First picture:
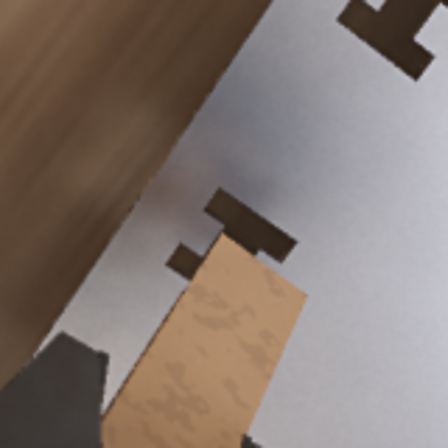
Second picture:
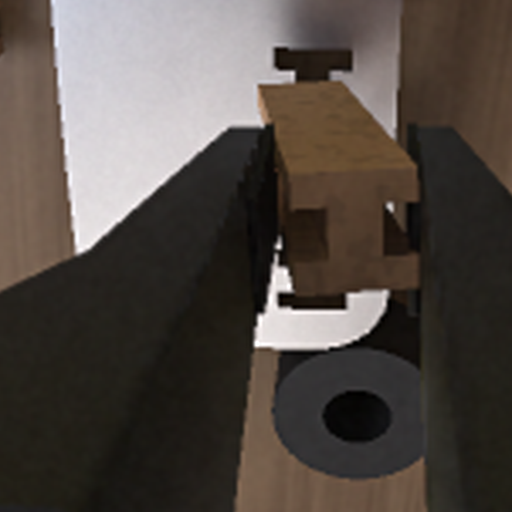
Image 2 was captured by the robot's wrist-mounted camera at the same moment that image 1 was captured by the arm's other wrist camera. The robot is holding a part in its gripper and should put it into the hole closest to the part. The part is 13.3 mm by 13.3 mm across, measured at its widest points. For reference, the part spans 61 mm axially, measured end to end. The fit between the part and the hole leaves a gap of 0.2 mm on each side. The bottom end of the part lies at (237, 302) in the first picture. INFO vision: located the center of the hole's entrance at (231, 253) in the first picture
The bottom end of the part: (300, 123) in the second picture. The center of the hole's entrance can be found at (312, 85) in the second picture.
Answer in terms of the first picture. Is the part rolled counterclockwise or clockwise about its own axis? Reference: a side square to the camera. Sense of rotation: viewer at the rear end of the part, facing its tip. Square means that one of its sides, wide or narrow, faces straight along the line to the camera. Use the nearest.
clockwise
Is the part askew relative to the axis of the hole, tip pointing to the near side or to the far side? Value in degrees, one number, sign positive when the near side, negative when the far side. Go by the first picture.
4
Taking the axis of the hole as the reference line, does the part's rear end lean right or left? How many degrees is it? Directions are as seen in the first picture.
left, 15 degrees
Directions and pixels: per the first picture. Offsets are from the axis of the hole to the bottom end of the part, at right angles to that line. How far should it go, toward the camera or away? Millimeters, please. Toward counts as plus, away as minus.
+0.8 mm
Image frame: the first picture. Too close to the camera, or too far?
Too far.
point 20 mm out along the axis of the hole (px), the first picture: (235, 302)
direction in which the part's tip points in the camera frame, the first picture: [0.22, -0.54, 0.81]
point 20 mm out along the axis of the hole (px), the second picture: (304, 131)
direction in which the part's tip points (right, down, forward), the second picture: [-0.21, -0.27, 0.94]
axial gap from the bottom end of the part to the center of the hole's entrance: 18.1 mm
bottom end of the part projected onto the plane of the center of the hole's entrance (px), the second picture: (308, 82)
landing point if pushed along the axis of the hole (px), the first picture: (233, 258)
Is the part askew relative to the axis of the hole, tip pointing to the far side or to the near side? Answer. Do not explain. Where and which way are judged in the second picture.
far side
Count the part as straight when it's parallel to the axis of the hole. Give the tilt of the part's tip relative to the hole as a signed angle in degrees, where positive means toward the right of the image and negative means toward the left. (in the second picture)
-7°
